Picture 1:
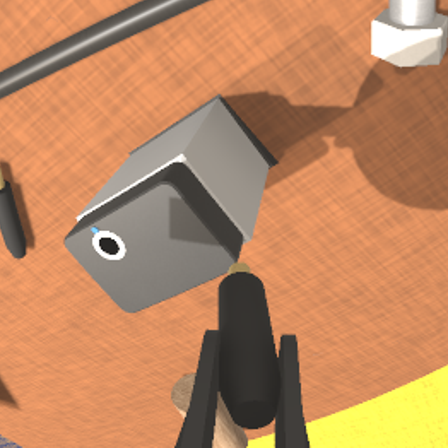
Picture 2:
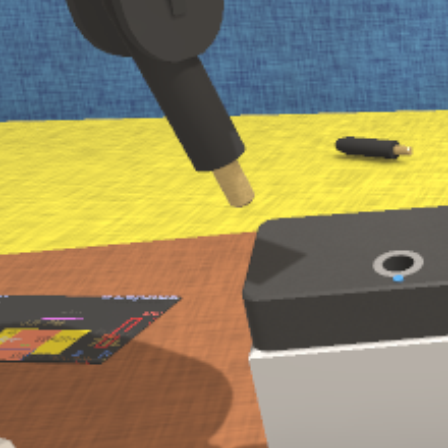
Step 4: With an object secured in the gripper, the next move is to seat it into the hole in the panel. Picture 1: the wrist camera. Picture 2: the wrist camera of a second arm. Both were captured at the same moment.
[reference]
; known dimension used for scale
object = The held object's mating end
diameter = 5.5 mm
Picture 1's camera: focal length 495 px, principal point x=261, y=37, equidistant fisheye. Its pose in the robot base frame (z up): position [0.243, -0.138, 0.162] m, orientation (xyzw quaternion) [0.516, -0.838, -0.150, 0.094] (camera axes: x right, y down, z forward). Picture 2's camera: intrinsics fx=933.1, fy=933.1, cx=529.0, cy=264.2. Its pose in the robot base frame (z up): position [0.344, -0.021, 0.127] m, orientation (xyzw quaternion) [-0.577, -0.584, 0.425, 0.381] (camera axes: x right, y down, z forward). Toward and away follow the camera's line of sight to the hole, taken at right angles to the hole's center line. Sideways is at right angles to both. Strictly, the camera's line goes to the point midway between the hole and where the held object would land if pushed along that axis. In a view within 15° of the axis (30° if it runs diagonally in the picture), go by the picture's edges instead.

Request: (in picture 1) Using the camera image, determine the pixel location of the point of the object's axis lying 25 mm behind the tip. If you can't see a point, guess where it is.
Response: x=244, y=324

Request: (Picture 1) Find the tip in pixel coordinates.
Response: x=239, y=270

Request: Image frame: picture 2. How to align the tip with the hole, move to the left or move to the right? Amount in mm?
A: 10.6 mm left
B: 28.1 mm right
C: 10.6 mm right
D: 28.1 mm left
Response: B

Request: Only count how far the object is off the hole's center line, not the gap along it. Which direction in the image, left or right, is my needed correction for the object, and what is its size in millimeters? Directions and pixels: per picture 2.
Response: Right, 28.1 mm

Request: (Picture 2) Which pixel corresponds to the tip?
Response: x=244, y=202

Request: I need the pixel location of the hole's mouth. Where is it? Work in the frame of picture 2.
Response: x=398, y=263

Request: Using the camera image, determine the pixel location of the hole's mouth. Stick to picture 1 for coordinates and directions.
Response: x=109, y=245

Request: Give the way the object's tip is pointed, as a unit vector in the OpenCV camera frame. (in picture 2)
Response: [0.27, 0.78, 0.56]

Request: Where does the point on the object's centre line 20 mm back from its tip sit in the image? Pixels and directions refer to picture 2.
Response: x=199, y=118

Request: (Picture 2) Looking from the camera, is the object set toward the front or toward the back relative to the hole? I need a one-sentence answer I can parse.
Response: It is set toward the back.

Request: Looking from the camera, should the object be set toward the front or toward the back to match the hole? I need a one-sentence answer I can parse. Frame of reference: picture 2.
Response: It should be set toward the front.

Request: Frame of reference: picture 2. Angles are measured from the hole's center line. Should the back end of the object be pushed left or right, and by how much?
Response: Right, 15°

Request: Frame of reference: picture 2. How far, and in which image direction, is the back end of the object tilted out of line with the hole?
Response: 15° to the left

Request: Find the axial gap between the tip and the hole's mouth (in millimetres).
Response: 5.3 mm

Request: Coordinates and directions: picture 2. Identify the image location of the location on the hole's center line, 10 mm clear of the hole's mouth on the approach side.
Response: x=393, y=218

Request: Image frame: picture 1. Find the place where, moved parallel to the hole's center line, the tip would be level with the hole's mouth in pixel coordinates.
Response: x=242, y=257

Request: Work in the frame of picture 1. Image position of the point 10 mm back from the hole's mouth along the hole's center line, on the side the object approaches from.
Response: x=95, y=266

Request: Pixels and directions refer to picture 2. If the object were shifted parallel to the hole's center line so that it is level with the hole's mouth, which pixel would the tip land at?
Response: x=248, y=224

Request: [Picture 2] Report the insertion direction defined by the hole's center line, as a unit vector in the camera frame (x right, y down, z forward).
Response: [0.02, 0.85, 0.53]

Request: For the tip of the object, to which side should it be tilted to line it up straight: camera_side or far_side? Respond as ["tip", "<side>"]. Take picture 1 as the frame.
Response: ["tip", "camera_side"]

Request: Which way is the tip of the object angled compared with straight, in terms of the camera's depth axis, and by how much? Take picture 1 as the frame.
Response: Away from the camera, 14°
